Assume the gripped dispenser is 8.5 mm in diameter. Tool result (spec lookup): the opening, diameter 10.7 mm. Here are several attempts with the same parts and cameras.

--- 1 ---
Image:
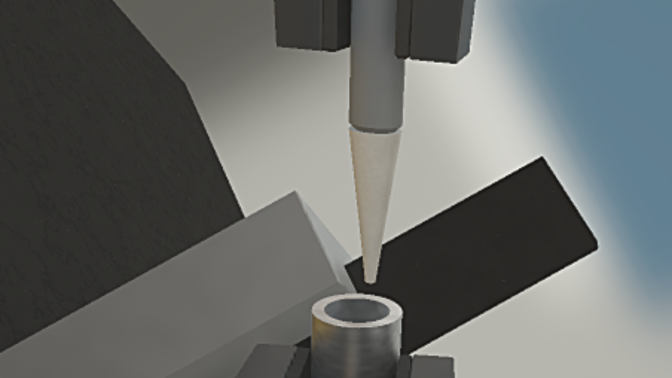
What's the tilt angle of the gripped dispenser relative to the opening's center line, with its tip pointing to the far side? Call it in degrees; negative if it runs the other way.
0.0
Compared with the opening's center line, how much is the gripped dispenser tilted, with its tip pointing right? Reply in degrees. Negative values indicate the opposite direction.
0.0
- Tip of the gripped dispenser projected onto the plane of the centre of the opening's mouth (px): (369, 290)
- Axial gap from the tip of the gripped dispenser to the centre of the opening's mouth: 2 mm

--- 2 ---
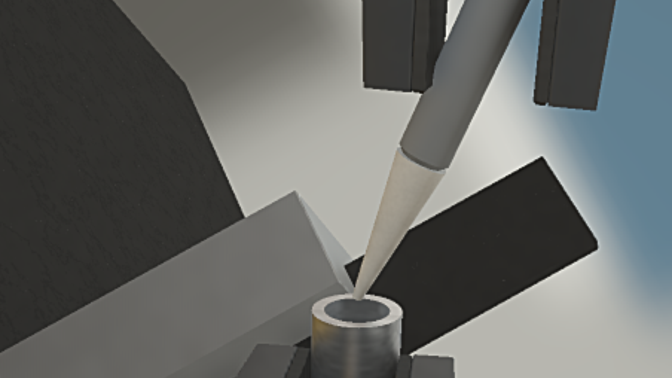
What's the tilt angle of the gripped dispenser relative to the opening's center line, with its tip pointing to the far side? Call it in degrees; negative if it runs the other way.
+4.3
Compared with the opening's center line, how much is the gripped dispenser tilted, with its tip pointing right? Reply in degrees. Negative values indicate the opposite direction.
-21.3
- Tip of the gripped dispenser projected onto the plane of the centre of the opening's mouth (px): (356, 300)
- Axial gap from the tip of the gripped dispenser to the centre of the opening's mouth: 0 mm

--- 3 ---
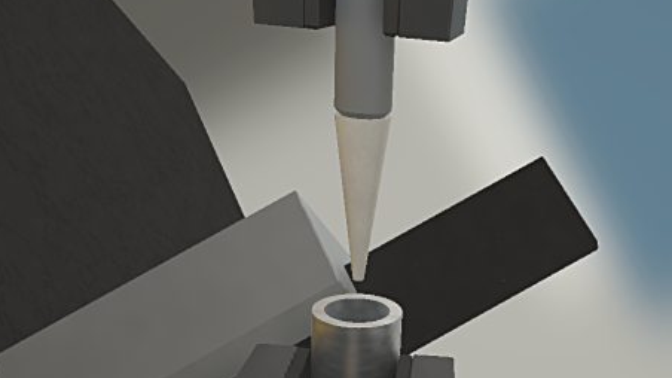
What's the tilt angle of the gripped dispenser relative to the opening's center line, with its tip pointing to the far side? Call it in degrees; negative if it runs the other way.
0.0
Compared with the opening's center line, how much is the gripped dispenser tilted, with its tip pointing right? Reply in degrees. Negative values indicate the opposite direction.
0.0
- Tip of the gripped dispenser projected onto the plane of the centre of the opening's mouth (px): (357, 310)
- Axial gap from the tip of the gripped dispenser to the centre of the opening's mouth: 5 mm

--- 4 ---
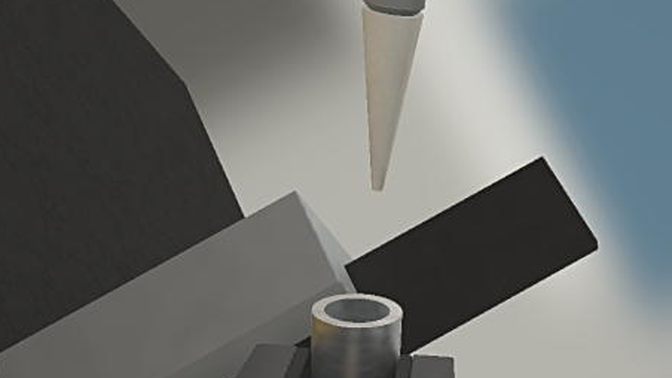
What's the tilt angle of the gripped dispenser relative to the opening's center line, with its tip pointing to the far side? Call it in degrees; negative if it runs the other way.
+6.8
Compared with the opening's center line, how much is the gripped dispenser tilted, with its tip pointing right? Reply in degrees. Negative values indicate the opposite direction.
-2.7
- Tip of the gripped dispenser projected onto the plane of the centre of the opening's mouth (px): (372, 317)
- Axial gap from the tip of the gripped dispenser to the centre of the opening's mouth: 21 mm
